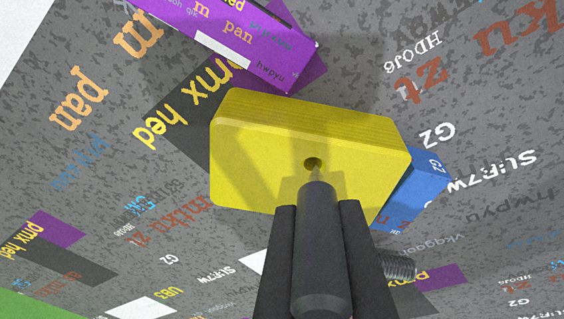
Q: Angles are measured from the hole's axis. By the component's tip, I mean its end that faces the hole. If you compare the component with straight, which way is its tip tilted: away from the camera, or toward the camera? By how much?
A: Away from the camera, 6 degrees
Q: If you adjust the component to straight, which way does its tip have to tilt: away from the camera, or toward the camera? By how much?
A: Toward the camera, 6 degrees
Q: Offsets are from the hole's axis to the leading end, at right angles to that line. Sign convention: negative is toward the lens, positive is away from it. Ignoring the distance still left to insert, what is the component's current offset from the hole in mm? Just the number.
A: -3.1
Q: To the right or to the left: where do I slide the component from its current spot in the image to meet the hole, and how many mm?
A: To the left, 1.2 mm
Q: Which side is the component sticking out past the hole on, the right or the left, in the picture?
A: right
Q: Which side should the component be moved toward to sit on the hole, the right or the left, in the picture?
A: left
